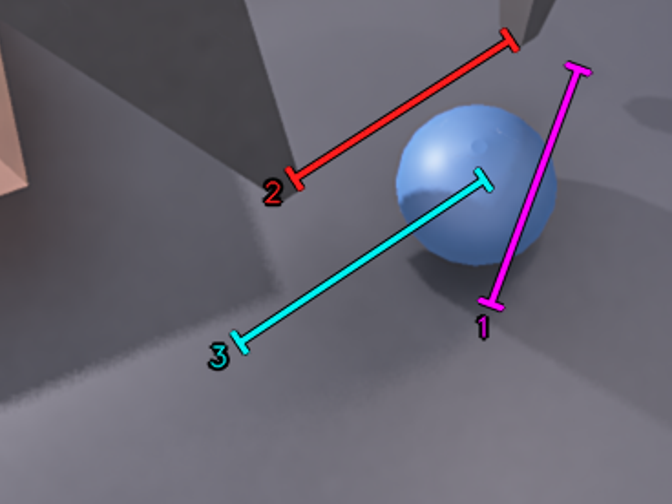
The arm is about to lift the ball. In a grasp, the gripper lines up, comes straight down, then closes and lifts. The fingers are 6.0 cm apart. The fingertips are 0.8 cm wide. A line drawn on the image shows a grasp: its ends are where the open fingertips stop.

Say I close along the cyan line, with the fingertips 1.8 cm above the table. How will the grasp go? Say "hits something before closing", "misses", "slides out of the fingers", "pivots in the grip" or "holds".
hits something before closing
